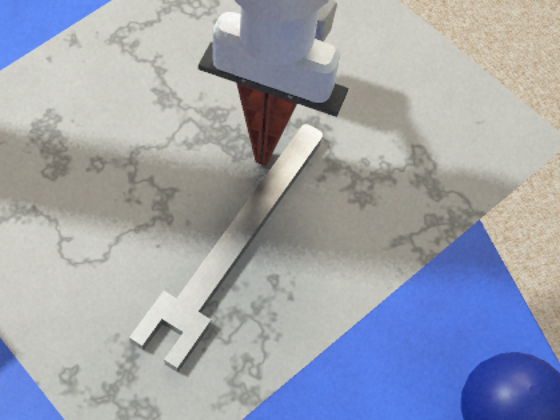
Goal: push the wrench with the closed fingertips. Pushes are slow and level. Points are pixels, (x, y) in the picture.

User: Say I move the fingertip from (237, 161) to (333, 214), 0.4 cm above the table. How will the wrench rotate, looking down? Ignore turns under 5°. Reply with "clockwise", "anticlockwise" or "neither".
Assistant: clockwise
